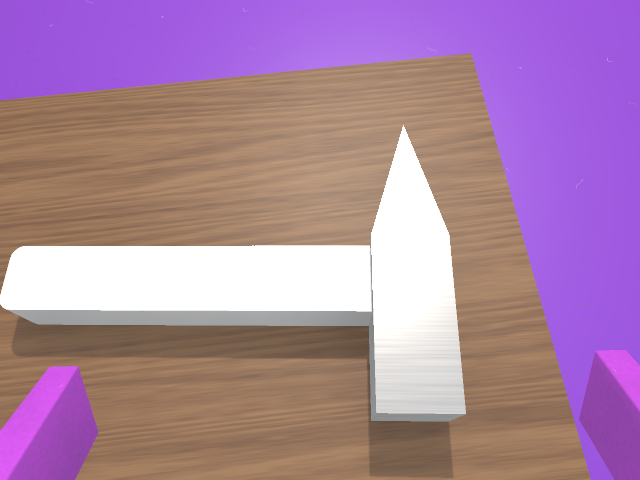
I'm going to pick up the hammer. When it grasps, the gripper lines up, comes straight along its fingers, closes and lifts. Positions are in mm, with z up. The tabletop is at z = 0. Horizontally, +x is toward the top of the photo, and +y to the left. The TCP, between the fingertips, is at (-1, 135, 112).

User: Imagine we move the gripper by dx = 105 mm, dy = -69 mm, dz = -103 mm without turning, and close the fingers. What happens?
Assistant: A finger hits the hammer on the way in.

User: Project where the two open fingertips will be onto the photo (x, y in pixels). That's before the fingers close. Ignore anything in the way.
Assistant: (370, 193) and (595, 185)

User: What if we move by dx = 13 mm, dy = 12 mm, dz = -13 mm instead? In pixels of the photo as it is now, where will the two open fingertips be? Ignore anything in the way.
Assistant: (72, 350) and (499, 338)

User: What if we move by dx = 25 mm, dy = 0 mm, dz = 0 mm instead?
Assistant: (108, 287) and (563, 272)

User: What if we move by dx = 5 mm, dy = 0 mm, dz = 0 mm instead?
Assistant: (92, 378) and (582, 364)
